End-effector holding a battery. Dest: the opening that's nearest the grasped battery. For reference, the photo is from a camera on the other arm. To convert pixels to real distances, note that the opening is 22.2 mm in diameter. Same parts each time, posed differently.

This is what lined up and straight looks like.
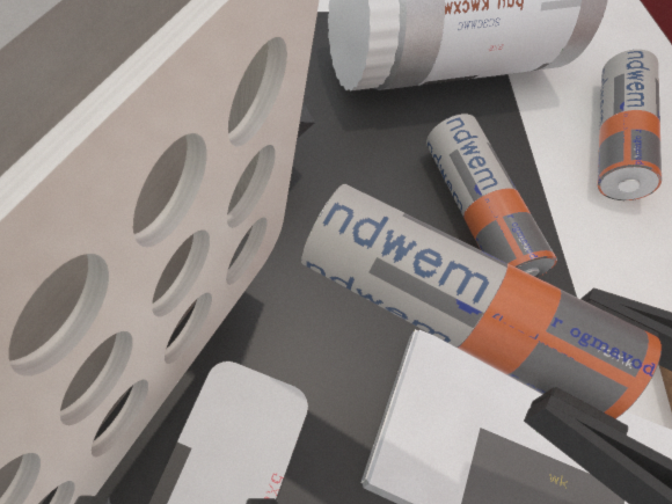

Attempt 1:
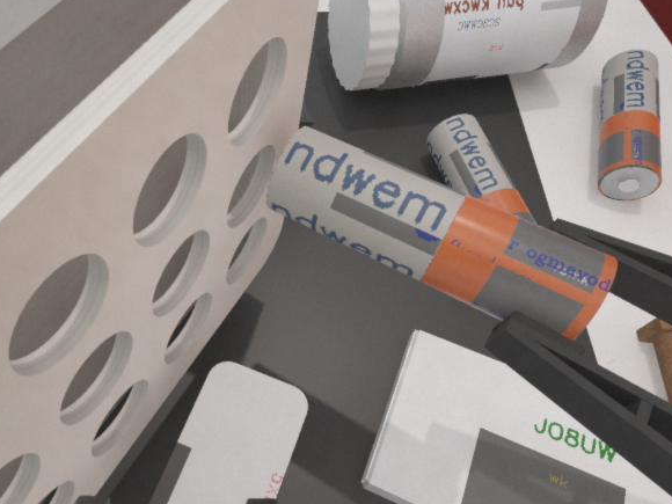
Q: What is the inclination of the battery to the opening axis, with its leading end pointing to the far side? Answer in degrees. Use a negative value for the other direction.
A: +1

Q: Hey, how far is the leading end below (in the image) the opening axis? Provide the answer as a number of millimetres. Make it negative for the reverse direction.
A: -7.9

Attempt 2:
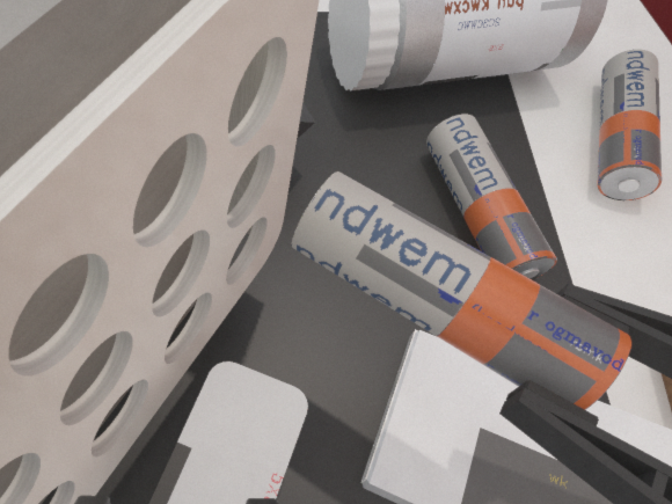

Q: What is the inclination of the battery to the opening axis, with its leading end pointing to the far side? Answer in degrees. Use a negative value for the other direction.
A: 0

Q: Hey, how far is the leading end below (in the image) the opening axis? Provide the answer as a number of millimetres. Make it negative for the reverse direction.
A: -2.1

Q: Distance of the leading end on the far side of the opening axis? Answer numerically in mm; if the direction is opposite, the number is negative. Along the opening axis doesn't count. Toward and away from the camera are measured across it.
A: +2.7
